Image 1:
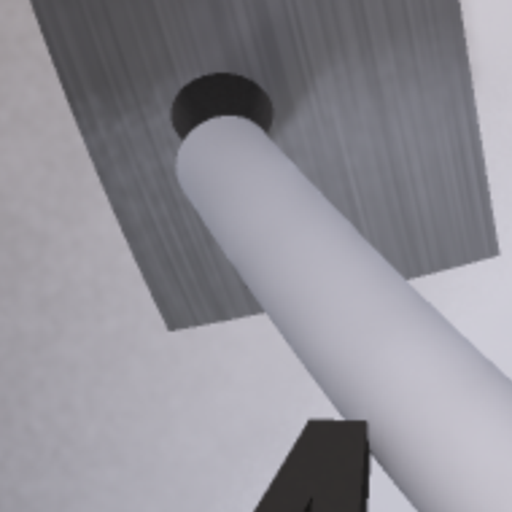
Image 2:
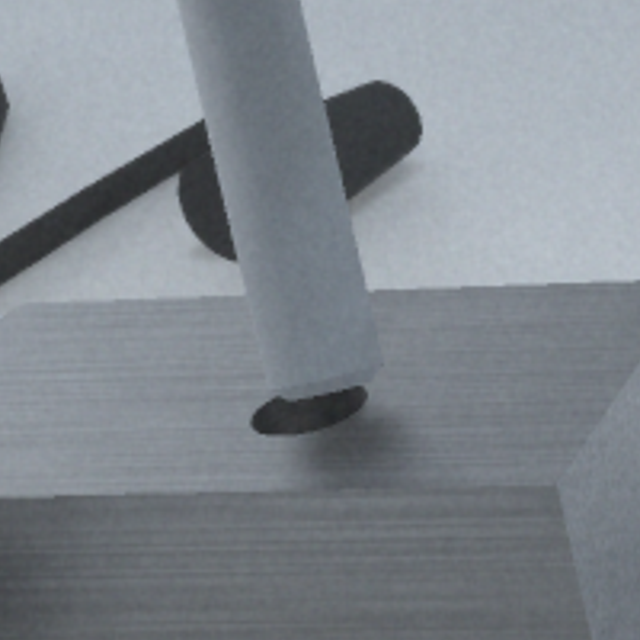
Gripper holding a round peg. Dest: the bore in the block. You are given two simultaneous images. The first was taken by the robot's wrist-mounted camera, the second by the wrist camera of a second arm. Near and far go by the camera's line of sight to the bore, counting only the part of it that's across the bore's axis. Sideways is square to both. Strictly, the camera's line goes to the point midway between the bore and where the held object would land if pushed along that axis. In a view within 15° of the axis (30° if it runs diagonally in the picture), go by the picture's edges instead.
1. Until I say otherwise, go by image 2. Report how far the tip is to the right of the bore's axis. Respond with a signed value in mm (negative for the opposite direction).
2.6
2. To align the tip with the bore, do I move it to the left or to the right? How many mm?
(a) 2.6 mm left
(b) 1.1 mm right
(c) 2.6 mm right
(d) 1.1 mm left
a
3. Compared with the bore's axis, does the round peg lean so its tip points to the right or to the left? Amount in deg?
left, 2.0°
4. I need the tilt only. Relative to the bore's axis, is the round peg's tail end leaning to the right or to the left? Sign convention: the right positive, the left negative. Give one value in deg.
2.0
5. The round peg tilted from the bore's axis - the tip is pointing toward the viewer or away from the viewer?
toward
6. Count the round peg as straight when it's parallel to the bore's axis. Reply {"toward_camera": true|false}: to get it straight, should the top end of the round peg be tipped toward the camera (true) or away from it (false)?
{"toward_camera": true}
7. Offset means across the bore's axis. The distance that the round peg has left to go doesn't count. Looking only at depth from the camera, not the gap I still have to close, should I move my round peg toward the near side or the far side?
Toward the far side.
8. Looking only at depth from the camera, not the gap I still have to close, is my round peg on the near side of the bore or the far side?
It's on the near side.
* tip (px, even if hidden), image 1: (220, 157)
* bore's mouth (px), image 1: (222, 115)
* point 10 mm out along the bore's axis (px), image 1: (226, 166)
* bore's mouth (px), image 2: (309, 408)
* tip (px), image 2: (330, 389)
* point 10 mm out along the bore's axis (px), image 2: (287, 328)
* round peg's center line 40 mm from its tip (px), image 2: (246, 33)
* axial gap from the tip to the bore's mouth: 3.0 mm
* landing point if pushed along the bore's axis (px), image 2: (336, 413)
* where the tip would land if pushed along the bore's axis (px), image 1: (219, 142)
